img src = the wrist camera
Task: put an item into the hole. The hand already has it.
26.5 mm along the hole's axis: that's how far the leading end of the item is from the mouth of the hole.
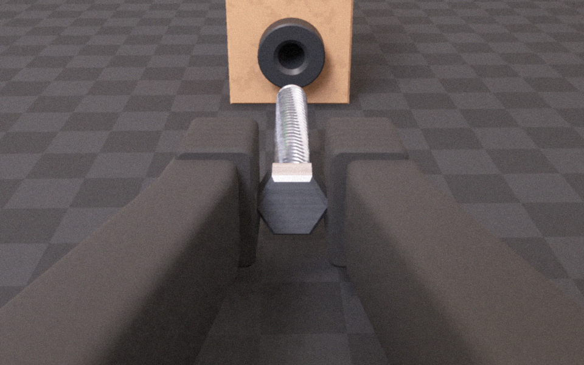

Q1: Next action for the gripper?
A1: It's lined up and straight, so guide it straight in.
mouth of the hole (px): (291, 57)
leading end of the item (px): (291, 98)
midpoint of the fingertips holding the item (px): (291, 171)
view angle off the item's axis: 20 degrees
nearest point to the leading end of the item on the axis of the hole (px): (291, 98)
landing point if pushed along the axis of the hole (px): (291, 57)
